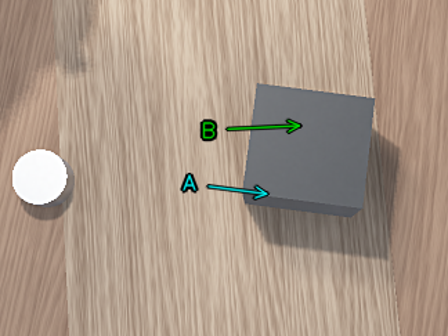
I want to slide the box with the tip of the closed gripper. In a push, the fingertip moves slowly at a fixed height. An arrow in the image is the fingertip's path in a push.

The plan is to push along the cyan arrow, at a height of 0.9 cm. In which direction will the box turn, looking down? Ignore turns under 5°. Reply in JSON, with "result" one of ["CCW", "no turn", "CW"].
{"result": "CCW"}
